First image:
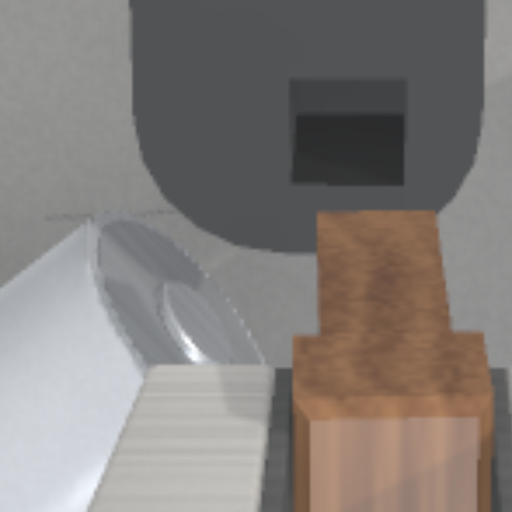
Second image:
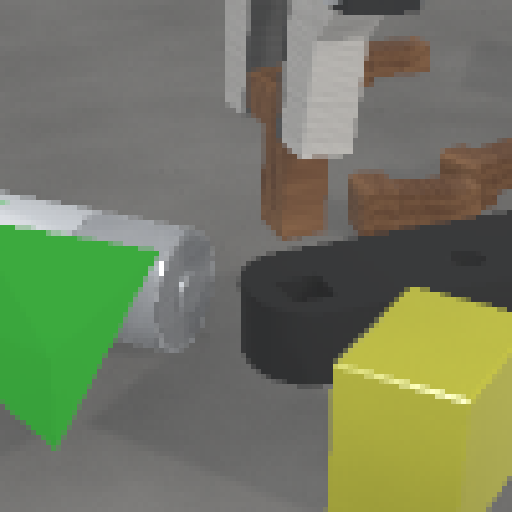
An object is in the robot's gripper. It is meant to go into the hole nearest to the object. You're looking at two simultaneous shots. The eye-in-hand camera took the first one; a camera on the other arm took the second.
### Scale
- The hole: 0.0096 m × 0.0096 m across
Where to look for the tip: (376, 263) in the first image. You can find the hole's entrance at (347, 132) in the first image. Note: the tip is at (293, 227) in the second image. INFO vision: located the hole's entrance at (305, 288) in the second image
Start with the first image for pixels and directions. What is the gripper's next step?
Tilt the object's back end 2° left, pivoting on its tip. Move the object 2.6 mm left and 4.0 mm towards the camera. Then guide it straight in.
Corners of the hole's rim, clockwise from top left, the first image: (289, 78), (405, 79), (404, 185), (290, 184)
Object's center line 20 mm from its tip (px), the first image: (386, 398)
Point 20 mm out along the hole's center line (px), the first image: (342, 242)
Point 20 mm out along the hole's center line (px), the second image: (306, 197)
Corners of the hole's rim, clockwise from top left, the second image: (274, 283), (316, 274), (337, 294), (294, 303)
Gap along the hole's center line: 15.4 mm
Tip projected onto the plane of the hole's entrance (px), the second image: (292, 297)
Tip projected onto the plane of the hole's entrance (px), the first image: (377, 177)
